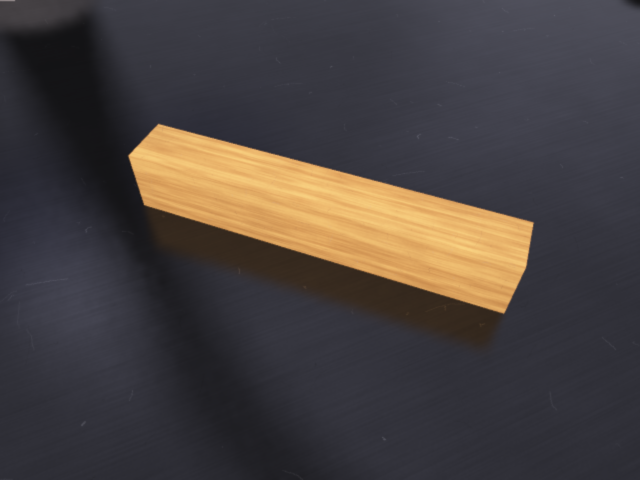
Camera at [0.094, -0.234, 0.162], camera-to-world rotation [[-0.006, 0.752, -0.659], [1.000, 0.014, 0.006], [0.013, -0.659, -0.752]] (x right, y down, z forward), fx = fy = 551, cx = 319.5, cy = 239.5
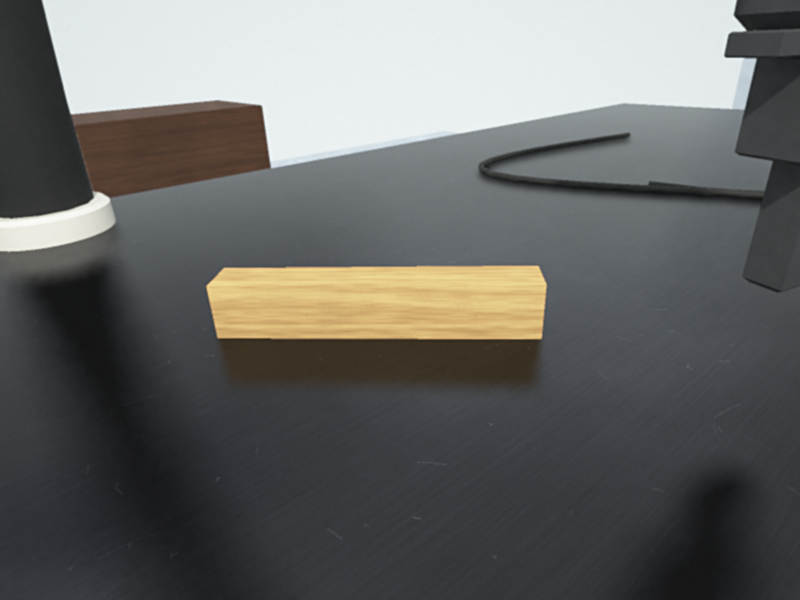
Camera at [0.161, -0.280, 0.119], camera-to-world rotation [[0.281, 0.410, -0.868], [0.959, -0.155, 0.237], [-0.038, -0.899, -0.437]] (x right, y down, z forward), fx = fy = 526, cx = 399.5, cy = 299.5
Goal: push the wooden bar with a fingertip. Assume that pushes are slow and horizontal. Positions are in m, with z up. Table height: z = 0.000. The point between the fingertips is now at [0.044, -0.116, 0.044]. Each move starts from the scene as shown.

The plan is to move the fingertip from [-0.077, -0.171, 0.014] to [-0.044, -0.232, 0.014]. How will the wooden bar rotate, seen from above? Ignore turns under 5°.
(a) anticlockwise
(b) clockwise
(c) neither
b

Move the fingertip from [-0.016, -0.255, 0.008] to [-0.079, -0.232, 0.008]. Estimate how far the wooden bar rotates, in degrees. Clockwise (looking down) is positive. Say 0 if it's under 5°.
30

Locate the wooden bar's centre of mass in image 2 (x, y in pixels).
[376, 302]
